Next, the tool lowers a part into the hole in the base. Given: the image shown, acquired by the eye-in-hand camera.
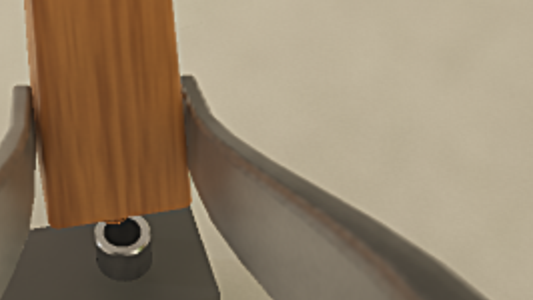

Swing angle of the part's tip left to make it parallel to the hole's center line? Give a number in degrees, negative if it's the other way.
0
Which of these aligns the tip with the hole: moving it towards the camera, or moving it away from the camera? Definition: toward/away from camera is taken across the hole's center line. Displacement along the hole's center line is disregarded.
away
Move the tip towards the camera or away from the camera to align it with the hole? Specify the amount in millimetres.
away, 2 mm
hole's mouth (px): [122, 231]
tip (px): [112, 211]
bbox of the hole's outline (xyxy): [103, 216, 141, 247]
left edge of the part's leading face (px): [95, 212]
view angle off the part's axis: 42°
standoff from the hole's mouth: 7 mm
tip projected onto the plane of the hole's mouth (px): [115, 239]
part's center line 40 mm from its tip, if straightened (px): [96, 20]
